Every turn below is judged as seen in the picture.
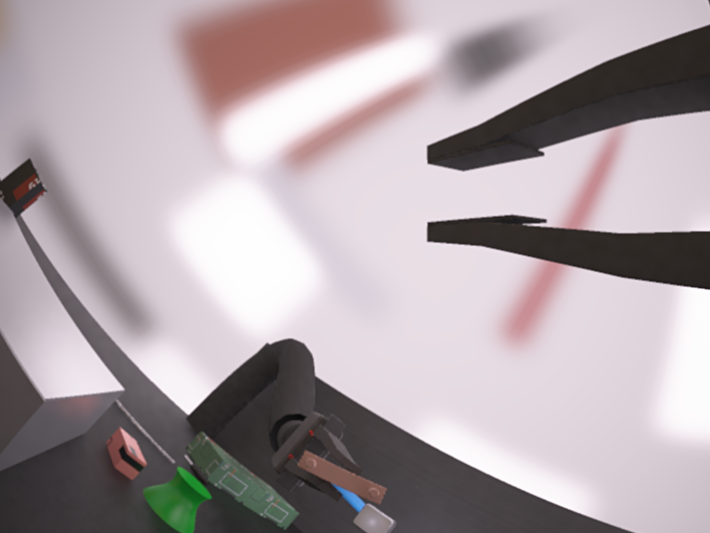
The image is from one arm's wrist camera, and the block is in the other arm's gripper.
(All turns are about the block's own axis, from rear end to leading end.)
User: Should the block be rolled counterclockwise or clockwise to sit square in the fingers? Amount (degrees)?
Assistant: Clockwise, 13 degrees
